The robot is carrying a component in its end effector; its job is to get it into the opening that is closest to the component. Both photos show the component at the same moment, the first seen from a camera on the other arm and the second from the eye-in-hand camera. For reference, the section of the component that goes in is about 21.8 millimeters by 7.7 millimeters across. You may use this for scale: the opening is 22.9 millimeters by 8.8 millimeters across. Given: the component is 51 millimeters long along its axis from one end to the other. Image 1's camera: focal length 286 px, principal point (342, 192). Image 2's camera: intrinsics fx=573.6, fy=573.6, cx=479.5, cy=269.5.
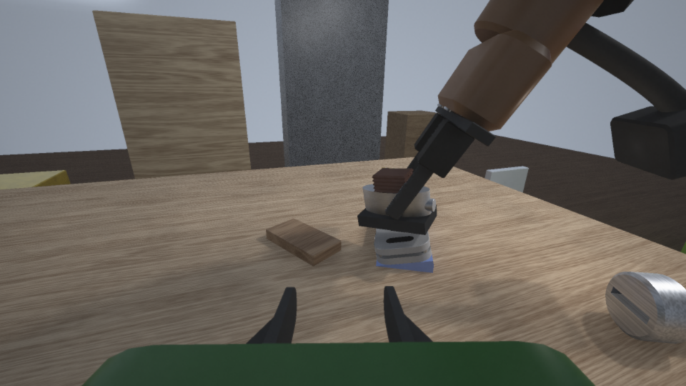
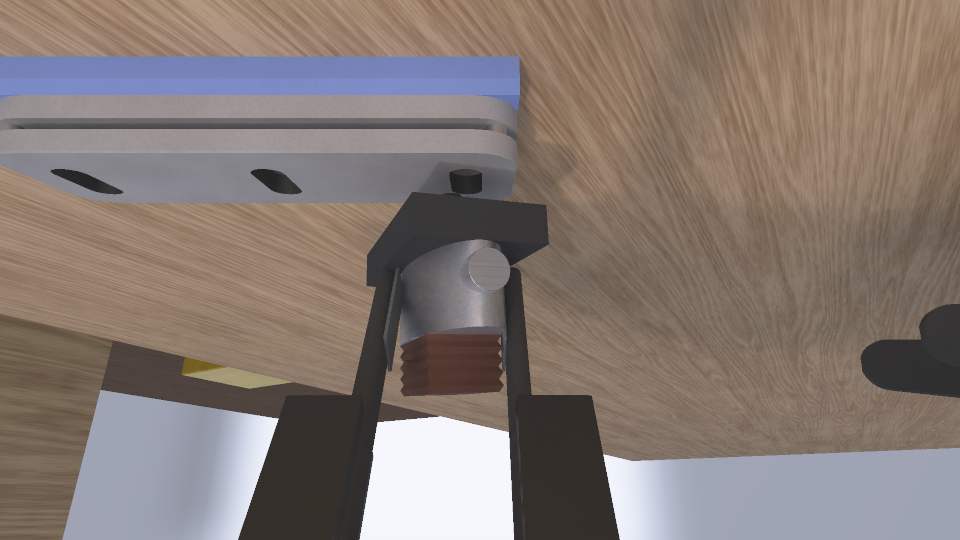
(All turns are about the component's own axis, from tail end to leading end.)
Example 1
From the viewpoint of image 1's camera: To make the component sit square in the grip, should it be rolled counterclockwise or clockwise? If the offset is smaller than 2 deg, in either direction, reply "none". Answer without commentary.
counterclockwise

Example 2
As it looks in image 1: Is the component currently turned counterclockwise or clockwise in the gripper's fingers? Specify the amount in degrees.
clockwise, 20.9 deg

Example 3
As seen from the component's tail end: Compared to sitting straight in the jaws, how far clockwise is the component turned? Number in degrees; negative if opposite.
20.9

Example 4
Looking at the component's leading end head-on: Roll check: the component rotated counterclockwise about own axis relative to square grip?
yes
